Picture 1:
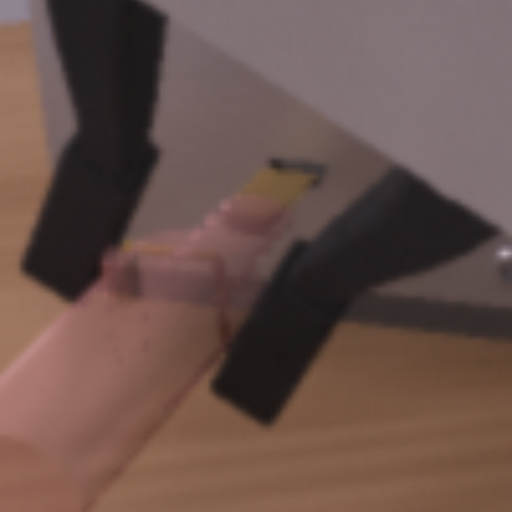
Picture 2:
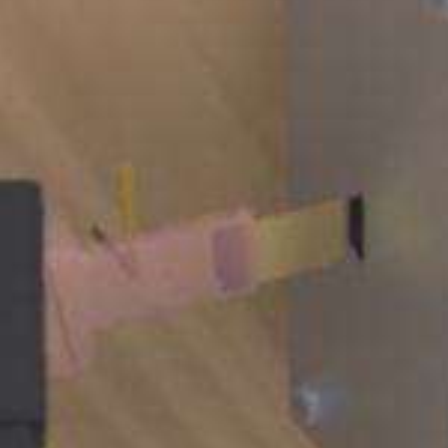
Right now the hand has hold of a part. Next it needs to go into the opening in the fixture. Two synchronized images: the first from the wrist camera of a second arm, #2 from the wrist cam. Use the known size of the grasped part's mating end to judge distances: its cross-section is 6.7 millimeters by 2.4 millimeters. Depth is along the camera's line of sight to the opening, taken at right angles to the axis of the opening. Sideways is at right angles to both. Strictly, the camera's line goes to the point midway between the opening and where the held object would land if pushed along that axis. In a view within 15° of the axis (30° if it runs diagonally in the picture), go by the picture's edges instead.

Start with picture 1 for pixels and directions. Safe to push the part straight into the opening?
Yes. It's lined up and straight, so guide it straight in.
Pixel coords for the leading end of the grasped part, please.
[289, 180]
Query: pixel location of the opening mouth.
[298, 173]
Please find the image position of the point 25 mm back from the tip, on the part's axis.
[205, 269]
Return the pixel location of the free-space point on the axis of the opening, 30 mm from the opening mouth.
[199, 281]
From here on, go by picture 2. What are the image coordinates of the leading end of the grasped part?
[337, 226]
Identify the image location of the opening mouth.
[356, 225]
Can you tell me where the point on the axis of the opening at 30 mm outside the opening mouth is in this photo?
[73, 296]
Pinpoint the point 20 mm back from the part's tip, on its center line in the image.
[151, 272]
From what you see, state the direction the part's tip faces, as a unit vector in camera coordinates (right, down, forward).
[0.95, -0.25, 0.20]
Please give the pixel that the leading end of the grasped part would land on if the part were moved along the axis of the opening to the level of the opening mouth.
[356, 221]
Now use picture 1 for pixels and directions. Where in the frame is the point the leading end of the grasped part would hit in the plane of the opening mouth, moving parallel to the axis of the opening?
[295, 173]
